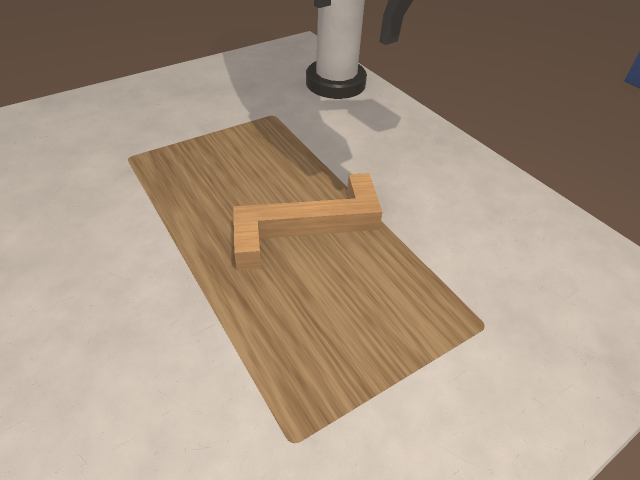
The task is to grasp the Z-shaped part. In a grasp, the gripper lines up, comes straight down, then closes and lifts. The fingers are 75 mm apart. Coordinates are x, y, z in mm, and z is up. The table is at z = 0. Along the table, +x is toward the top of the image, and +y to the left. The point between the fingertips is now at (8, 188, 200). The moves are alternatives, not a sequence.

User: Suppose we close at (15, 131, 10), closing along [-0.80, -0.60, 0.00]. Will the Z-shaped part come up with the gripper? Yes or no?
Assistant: No

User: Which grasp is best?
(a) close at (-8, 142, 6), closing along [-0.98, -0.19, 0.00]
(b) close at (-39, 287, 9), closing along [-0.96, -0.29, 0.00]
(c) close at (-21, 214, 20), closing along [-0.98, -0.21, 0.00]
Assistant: (c)

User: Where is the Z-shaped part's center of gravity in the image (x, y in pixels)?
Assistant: (307, 218)
